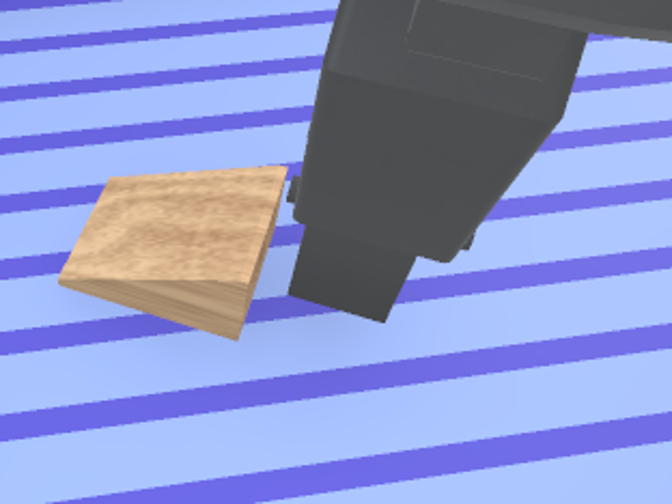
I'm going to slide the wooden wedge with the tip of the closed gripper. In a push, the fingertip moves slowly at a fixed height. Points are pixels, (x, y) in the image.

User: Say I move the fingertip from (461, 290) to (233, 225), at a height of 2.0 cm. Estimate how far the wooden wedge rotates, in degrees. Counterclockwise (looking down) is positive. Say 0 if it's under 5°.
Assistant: 0
